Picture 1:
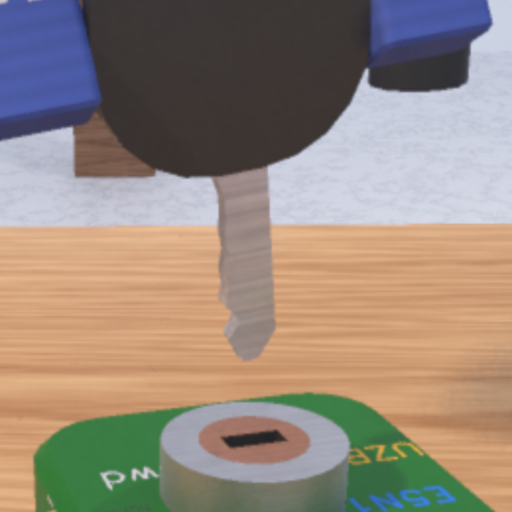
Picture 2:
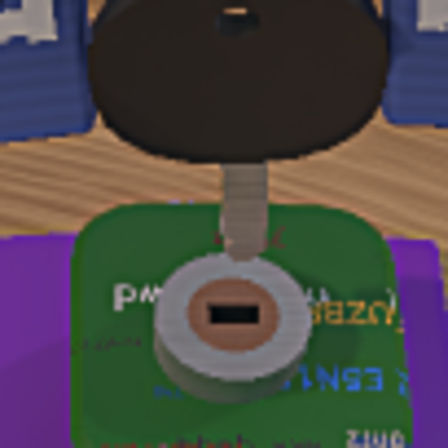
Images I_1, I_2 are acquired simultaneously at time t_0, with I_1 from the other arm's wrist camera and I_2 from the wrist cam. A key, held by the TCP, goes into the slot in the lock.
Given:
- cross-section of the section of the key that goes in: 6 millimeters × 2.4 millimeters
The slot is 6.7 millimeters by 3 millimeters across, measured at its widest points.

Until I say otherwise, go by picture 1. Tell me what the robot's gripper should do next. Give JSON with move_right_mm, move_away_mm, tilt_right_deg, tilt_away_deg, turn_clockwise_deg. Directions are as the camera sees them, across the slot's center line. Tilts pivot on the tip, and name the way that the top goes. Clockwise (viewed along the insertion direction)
{"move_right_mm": 1.1, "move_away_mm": -3.5, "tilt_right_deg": 4, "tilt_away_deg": 5, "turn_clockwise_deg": -1}
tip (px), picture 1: (246, 355)
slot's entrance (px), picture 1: (253, 439)
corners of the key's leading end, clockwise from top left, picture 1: (234, 352), (250, 349), (258, 358), (242, 361)
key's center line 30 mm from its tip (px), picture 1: (230, 86)
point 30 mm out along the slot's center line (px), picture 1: (262, 171)
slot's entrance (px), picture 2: (233, 314)
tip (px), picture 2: (241, 255)
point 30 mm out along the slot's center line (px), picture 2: (258, 169)
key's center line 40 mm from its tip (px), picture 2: (237, 39)
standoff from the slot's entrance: 9 mm
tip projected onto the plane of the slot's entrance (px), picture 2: (234, 291)
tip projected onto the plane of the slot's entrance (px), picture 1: (244, 425)
